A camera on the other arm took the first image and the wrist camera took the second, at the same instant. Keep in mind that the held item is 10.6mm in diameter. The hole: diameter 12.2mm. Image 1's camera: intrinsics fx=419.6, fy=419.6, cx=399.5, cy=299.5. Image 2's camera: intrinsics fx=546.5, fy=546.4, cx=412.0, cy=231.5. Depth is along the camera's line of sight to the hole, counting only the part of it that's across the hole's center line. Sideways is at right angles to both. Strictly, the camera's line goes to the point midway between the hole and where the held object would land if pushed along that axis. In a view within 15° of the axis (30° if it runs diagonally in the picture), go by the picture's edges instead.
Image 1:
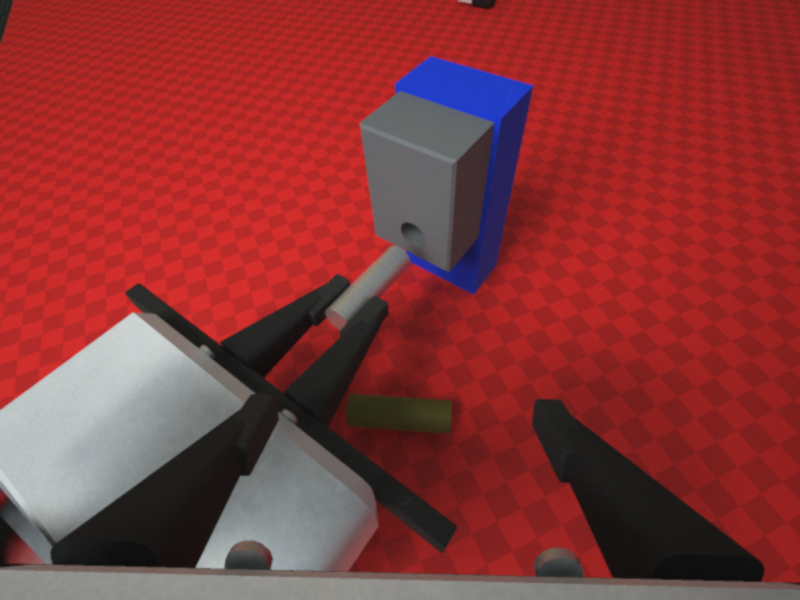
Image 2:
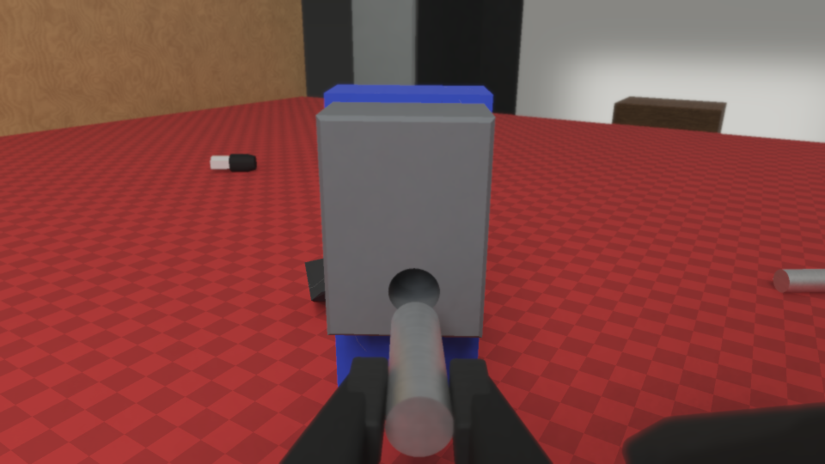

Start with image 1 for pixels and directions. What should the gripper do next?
Swing the held item's back end 5° farther from the camera, pivoting on its tip. Shift the held item 1.7 mm left and 2.1 mm closer to the camera. Then push it straight in.
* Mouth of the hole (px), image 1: [413, 235]
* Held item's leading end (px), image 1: [398, 256]
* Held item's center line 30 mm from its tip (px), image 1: [350, 307]
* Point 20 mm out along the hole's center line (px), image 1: [382, 267]
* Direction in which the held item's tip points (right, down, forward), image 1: [0.56, -0.64, 0.52]
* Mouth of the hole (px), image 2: [414, 291]
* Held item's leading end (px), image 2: [415, 324]
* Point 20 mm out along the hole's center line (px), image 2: [412, 336]
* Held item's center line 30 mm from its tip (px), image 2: [418, 400]
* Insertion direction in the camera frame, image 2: [0.02, -0.35, 0.94]
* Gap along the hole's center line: 10.5 mm
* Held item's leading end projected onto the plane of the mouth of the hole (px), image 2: [415, 302]
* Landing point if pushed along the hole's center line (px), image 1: [414, 240]
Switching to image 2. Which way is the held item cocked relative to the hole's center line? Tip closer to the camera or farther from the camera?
Farther
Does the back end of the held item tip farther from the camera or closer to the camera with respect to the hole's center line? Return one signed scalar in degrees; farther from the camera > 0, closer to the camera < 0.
-5
